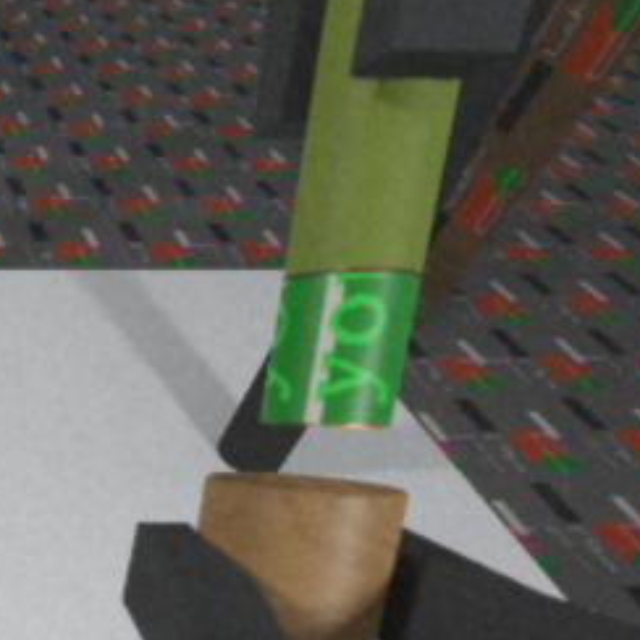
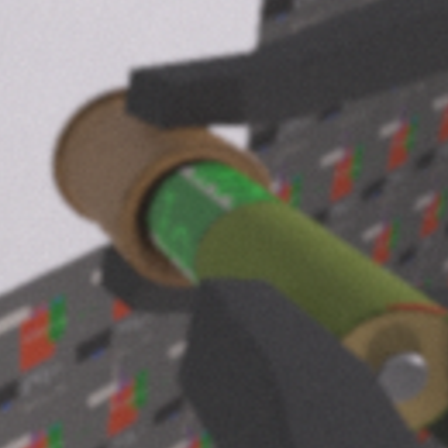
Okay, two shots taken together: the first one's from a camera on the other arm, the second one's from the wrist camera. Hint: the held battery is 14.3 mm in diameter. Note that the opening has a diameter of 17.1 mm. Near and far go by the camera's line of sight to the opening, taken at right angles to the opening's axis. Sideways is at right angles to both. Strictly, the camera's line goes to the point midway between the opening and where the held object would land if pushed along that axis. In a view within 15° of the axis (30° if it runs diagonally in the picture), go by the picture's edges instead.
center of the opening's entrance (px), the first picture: [301, 482]
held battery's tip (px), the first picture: [322, 426]
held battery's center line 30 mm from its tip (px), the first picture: [368, 171]
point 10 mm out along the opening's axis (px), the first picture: [317, 402]
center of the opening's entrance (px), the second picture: [196, 215]
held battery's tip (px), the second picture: [201, 212]
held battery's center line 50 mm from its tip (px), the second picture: [394, 374]
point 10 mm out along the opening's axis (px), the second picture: [223, 237]
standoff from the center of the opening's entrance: 7.0 mm
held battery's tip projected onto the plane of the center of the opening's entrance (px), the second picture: [183, 198]
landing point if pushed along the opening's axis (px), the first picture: [311, 480]

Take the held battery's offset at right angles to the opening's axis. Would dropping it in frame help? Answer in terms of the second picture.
Yes

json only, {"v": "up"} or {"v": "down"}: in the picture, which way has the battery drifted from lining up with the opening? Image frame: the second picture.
{"v": "up"}

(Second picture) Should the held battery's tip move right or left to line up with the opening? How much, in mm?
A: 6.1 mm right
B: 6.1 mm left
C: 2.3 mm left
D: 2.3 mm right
D

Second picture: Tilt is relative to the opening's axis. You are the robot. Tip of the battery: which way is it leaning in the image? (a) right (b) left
a
